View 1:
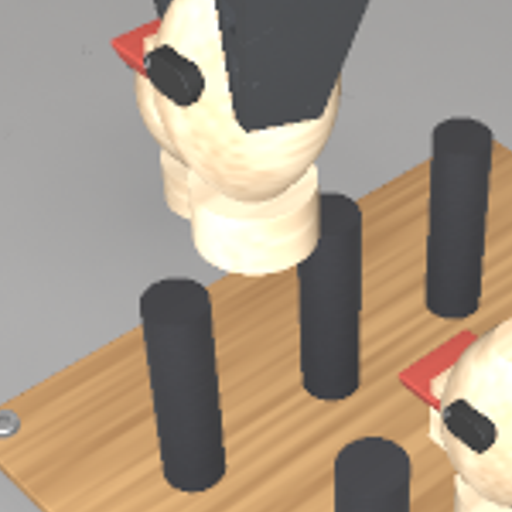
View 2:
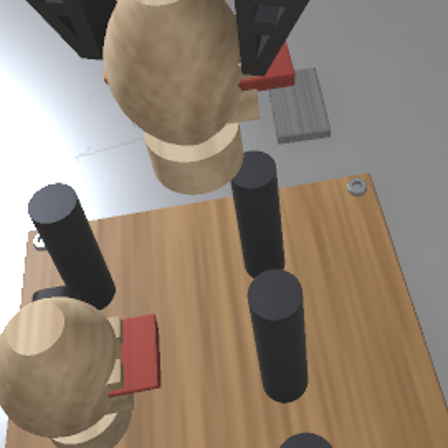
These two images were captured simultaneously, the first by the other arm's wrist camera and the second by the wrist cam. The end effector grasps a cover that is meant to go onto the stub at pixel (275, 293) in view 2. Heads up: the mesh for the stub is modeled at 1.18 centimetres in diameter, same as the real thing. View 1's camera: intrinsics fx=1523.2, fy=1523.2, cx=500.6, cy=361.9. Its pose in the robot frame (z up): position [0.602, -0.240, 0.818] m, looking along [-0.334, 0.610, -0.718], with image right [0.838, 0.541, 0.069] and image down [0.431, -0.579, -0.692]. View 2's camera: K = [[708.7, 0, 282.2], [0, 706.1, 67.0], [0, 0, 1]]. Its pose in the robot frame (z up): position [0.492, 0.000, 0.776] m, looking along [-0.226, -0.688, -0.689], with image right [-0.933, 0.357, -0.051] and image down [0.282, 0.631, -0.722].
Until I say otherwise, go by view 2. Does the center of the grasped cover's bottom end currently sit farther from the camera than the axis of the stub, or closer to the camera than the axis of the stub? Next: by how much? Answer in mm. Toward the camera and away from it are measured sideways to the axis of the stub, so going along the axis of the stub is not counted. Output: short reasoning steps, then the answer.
View 2: leading end at [198, 158], stub at [275, 293]
View 1: leading end at [256, 233], stub at [328, 213]
Let g be the gap along the axis, d the offset away from view 2's camera, and s the offset to the right in view 2
s ≈ -11.3 mm
In view 2 it looks 30.2 mm out along the axis: 0.48 g + 0.87 d + 0.07 s = 30.2
In view 1 it looks -3.1 mm out along the axis: 0.76 g - 0.44 d + 0.48 s = -3.1
Solving: g = 17.9 mm, d = 25.7 mm
Final answer: Farther, 25.7 mm
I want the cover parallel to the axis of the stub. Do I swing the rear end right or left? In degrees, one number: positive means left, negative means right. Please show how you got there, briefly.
Leading end at [198, 158]
30 mm back along its center line: [177, 58]
If it were straight, that would be at [177, 58]
The difference has a component of 0.0 px left
At about 5.32 px/mm, that's 0.0 / 5.32 = 0.0 mm
Its rear end leans asin(0.0 / 30) = 0° that way
Final answer: 0
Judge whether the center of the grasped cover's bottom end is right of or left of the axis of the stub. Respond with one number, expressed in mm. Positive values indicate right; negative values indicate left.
-11.3
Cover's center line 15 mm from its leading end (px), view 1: [251, 159]
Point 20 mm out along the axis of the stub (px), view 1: [327, 124]
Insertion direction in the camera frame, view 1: [-0.07, 0.69, 0.72]
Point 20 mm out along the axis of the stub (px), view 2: [268, 242]
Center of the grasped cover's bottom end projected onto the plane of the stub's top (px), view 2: [208, 206]
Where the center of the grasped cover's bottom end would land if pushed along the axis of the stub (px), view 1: [261, 313]
